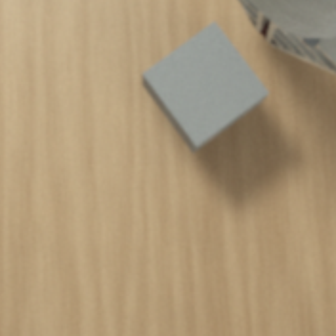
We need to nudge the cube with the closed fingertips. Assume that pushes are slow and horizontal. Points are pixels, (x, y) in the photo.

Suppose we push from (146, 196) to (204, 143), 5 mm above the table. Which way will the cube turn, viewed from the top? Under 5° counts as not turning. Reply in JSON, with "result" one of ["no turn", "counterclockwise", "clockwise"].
{"result": "counterclockwise"}
